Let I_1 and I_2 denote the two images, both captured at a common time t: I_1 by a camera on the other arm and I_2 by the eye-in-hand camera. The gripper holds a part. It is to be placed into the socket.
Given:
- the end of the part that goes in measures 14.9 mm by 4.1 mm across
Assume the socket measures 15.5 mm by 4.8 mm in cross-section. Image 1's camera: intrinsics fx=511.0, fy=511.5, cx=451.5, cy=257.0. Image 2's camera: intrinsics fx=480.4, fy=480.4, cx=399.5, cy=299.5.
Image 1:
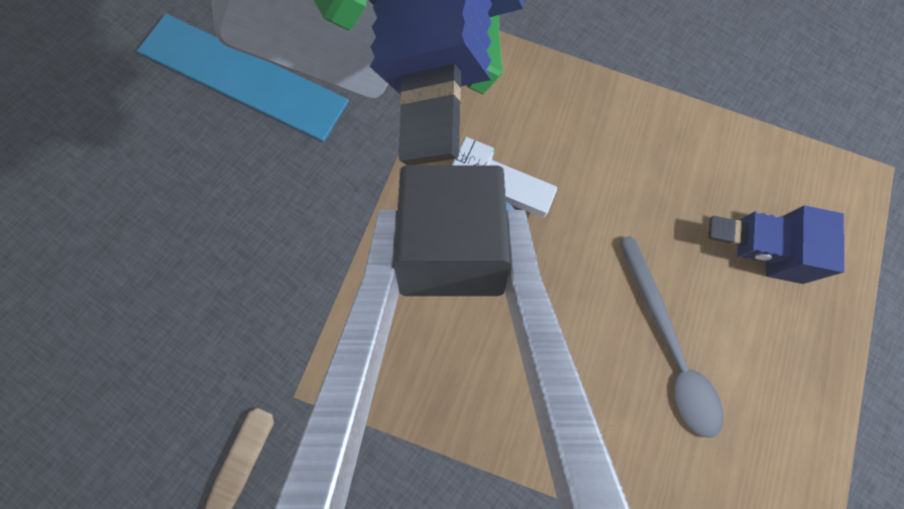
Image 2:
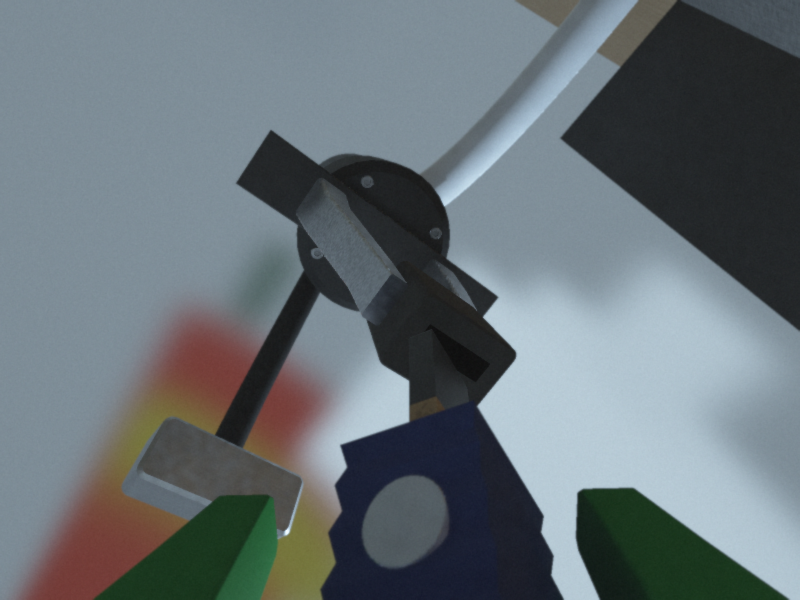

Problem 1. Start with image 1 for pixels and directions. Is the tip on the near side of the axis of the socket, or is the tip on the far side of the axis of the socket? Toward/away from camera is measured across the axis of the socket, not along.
Near side

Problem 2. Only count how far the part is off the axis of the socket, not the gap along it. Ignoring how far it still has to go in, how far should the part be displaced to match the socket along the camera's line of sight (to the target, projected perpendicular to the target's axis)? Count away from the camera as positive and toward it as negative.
+1 mm

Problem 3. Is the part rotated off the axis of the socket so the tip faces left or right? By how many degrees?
1° left

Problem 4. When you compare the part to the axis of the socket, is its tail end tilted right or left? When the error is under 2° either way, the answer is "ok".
ok

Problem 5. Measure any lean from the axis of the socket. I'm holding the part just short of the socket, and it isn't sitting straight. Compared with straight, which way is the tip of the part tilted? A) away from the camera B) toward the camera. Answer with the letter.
A

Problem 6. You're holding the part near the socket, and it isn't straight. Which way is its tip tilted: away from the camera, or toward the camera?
away

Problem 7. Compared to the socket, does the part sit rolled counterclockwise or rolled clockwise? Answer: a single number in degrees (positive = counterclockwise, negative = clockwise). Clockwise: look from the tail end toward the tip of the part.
-24

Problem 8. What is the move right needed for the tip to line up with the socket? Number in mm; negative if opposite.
6

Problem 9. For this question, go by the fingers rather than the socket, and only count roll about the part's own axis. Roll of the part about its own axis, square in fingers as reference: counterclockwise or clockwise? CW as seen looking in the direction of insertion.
Counterclockwise

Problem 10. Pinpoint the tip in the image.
[428, 159]

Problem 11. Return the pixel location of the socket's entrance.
[452, 188]

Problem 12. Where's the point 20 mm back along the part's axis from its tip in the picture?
[430, 85]

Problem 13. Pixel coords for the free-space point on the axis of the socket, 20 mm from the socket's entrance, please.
[452, 127]

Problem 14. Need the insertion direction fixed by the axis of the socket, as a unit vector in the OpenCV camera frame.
[0.00, 0.87, -0.50]

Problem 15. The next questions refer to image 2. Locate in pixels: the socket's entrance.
[453, 354]

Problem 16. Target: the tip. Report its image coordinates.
[438, 361]

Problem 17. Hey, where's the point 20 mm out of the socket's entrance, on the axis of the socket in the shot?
[490, 409]

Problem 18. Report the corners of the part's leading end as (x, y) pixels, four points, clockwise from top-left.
[410, 337], [431, 329], [465, 384], [445, 391]

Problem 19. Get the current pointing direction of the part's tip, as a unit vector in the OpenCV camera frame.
[0.01, -0.58, 0.82]

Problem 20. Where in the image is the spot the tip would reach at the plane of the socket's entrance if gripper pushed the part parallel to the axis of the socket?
[427, 342]

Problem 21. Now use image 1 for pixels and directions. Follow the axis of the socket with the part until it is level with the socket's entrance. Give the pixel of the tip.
[427, 186]

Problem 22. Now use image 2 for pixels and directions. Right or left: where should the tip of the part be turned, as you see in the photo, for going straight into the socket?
left

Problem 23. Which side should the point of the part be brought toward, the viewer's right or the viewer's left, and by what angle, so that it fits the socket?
The viewer's left, 11°

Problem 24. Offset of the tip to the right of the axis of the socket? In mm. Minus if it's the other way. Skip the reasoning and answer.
-5

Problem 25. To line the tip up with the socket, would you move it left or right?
Right
